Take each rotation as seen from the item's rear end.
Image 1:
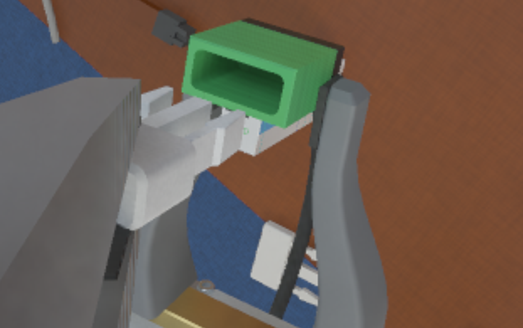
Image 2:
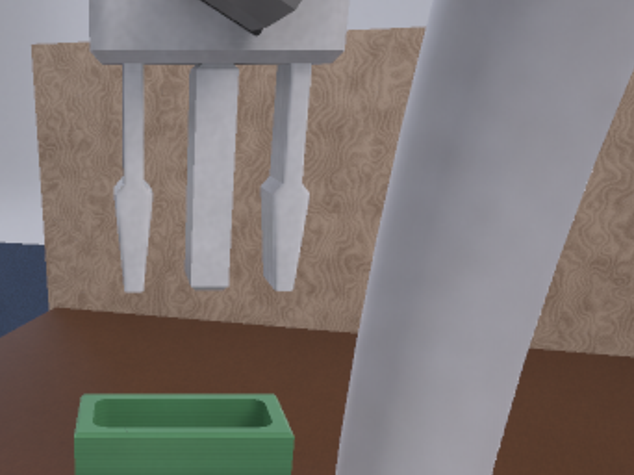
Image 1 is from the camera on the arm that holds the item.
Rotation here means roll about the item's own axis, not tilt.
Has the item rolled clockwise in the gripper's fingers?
yes
